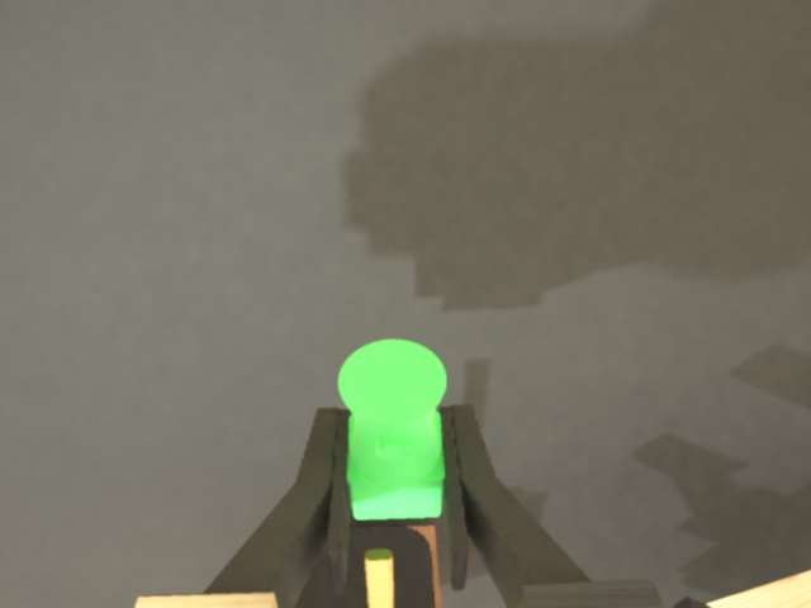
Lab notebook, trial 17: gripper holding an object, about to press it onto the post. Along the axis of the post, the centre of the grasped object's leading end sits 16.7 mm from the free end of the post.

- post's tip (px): (378, 555)
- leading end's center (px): (397, 484)
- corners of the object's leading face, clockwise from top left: (356, 454), (436, 452), (441, 517), (354, 520)
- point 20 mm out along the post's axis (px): (375, 491)
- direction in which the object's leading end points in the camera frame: [0.01, 0.66, 0.75]
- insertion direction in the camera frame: [0.00, 0.82, 0.57]
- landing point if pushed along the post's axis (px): (398, 536)
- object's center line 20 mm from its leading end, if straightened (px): (395, 409)
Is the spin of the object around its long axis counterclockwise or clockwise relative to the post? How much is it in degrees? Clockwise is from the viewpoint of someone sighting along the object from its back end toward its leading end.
0°
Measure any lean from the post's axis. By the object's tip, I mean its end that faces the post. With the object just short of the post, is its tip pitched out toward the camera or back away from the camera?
Back away from the camera
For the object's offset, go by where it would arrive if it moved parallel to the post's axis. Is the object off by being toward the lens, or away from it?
Away from the lens, 3.9 mm.
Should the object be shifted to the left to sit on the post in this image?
Yes
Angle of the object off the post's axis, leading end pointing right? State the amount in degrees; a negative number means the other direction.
+1
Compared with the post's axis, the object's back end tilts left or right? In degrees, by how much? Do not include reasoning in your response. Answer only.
left, 1°
